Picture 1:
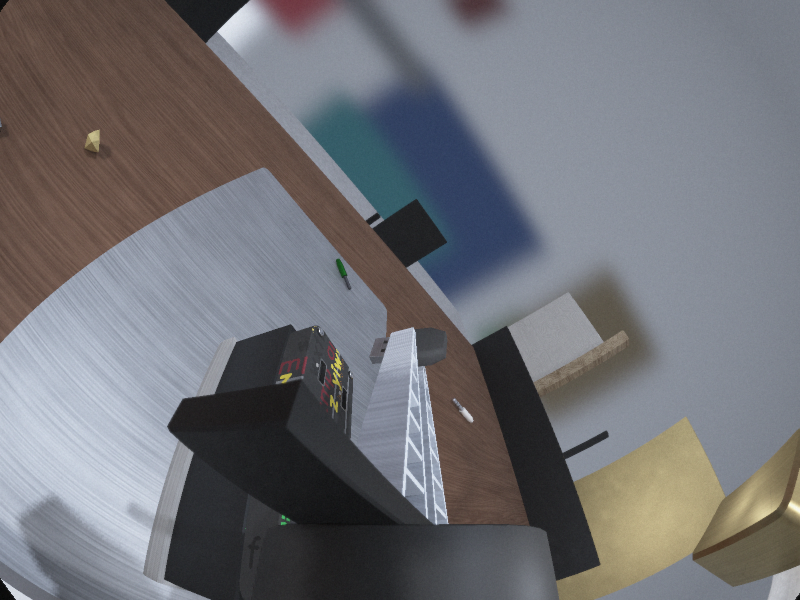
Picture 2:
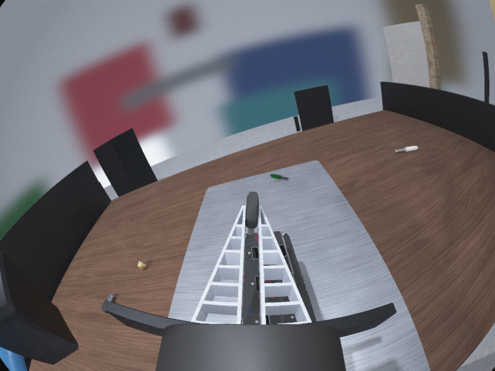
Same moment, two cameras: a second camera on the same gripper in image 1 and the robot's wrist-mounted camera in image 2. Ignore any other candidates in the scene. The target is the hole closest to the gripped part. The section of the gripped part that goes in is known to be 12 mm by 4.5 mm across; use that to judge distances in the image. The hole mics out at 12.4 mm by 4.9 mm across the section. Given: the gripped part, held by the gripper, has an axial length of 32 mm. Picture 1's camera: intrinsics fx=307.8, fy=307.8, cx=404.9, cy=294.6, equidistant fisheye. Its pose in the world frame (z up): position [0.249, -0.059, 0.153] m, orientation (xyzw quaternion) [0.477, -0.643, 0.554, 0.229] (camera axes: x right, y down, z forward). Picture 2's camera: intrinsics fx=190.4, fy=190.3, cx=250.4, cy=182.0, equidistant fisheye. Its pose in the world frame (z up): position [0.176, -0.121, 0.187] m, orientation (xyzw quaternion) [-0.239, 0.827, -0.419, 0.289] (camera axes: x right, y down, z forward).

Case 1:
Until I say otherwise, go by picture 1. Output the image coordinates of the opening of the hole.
[322, 372]
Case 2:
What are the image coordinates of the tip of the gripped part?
[373, 350]
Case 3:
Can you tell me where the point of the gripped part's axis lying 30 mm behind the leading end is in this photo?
[441, 344]
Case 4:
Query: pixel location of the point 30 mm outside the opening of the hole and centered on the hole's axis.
[381, 356]
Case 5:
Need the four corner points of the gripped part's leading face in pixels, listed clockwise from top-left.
[375, 338], [378, 345], [372, 364], [368, 356]
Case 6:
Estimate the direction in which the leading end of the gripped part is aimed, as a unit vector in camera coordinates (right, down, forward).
[-0.95, 0.13, 0.28]
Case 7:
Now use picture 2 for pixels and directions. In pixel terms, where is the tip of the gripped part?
[250, 228]
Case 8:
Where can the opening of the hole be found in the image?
[255, 252]
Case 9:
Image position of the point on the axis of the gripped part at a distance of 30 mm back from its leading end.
[253, 200]
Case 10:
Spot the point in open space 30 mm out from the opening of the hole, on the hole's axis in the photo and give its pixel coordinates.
[256, 226]
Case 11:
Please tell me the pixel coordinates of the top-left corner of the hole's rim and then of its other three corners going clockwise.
[252, 247], [257, 247], [259, 258], [253, 258]
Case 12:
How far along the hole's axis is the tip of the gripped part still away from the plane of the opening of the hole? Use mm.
28 mm
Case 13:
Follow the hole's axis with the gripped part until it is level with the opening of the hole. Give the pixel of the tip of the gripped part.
[250, 252]
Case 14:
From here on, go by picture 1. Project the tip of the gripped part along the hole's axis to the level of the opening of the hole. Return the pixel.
[318, 365]
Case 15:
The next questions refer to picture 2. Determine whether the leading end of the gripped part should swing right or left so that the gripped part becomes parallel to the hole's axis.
Right
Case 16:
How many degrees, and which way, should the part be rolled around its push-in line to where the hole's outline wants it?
5° counterclockwise.
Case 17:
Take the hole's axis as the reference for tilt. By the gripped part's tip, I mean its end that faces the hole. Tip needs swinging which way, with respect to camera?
Toward the camera.
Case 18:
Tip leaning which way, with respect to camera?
Away from the camera.
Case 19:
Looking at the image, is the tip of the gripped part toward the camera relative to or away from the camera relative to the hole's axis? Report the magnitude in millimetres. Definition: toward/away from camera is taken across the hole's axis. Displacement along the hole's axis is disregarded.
0 mm
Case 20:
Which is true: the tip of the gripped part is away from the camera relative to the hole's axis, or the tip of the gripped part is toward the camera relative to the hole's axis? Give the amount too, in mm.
0 mm
